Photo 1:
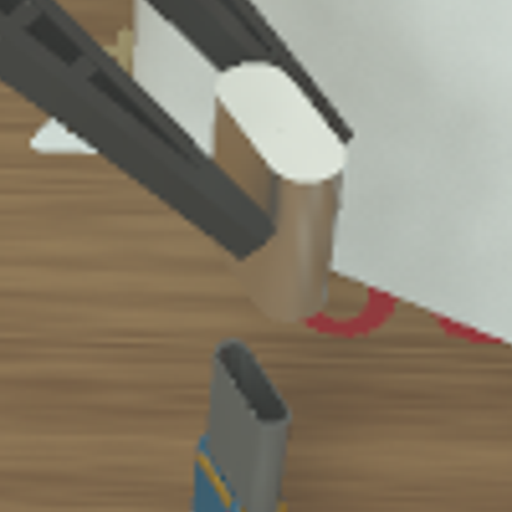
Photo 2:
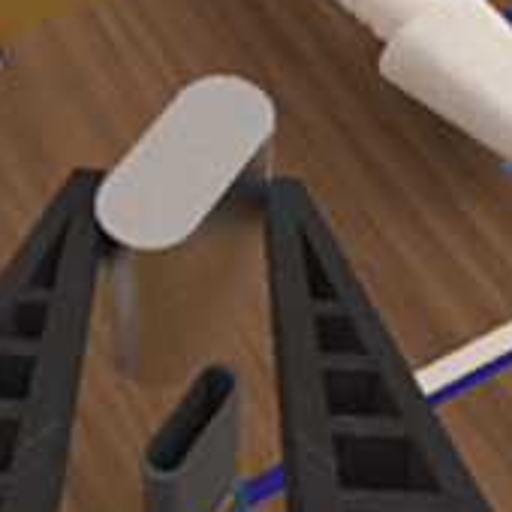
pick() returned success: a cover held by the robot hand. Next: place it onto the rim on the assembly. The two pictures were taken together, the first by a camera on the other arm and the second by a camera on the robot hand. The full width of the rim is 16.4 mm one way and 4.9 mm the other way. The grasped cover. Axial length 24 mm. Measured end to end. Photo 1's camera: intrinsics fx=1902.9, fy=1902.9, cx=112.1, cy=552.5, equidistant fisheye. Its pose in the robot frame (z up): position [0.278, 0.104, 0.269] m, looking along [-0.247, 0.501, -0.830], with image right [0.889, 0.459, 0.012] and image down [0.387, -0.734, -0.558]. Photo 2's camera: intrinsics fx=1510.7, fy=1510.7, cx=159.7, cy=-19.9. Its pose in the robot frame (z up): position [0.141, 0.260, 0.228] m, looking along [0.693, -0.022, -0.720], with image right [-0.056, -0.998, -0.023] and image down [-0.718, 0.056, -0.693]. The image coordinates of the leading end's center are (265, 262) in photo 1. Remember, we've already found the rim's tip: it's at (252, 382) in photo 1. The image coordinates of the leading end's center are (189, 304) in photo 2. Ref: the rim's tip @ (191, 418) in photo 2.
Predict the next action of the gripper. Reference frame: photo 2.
It's lined up and straight, so push it straight on.

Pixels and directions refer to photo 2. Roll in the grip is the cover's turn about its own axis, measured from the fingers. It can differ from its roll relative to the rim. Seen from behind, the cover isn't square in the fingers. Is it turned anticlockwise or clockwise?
clockwise

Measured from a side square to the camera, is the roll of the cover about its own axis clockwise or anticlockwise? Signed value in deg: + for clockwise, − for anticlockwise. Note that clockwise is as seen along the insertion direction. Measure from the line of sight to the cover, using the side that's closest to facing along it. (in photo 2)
+34
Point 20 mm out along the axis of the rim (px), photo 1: (263, 282)
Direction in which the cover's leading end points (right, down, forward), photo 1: [-0.01, 0.56, 0.83]
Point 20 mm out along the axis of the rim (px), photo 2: (189, 323)
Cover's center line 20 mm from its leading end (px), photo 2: (187, 185)
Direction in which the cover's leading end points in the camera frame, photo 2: [0.02, 0.69, 0.72]
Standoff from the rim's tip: 2.37 cm
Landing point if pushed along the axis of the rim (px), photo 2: (191, 418)
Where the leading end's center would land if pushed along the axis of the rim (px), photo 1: (252, 382)
